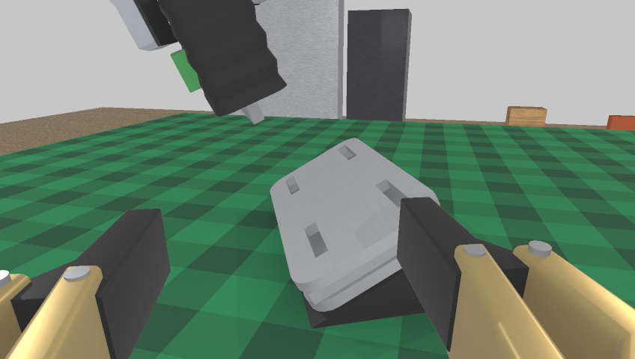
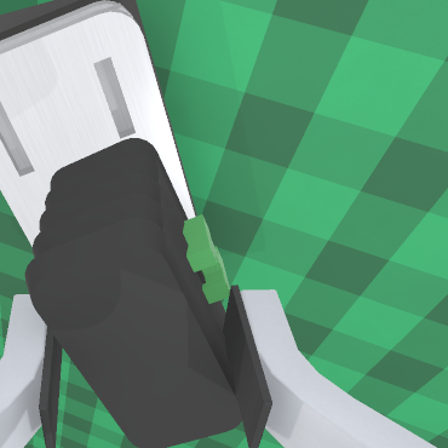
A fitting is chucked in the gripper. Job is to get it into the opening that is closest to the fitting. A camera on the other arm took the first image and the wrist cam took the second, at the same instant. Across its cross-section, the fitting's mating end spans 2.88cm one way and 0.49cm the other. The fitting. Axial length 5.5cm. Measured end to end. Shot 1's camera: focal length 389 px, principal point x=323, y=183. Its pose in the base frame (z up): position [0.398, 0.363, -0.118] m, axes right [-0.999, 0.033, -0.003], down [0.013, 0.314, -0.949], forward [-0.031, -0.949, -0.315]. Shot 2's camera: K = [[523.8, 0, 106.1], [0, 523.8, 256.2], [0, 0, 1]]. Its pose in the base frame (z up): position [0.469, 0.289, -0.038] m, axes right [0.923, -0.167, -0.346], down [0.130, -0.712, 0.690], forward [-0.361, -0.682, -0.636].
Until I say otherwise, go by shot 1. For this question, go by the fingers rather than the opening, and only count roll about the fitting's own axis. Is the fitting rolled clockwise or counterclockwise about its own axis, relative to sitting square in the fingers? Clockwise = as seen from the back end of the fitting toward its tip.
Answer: Counterclockwise

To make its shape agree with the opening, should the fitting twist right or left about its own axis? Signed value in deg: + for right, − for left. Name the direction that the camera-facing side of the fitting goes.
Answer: -7

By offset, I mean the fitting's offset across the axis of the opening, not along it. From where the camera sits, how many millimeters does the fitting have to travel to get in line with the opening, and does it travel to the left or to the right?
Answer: 6 mm, to the left

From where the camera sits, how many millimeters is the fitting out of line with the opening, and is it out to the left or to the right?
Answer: 6 mm, to the right

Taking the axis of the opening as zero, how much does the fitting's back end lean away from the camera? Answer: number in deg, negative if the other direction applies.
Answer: -7

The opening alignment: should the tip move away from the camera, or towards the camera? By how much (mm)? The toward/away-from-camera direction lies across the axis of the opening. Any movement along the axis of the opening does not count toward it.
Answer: 12 mm towards

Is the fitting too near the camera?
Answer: No

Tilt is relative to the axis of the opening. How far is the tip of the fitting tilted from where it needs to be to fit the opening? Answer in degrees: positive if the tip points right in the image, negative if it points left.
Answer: -7°
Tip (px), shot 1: x=252, y=115
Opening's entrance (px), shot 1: x=315, y=238
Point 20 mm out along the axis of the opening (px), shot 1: x=293, y=205
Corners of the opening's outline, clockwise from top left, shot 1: x=304, y=228, x=315, y=222, x=328, y=250, x=315, y=258
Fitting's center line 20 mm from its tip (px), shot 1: x=232, y=71
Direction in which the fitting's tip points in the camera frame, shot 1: [0.34, 0.82, 0.46]
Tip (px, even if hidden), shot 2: x=140, y=224
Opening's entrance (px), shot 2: x=115, y=99
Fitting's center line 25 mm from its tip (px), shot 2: x=142, y=275
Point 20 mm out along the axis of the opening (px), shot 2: x=123, y=122
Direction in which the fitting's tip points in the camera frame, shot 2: [0.03, -0.56, 0.83]
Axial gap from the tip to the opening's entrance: 61 mm
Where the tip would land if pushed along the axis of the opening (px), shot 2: x=112, y=134
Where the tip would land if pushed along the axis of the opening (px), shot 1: x=320, y=222

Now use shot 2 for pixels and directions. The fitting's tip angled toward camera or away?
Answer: away

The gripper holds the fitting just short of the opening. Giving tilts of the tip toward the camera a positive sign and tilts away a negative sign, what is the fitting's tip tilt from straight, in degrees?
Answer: -6°

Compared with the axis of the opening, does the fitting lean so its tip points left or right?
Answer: Right

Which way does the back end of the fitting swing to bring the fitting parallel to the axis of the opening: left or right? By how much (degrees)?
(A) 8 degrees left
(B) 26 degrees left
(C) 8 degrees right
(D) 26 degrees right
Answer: C
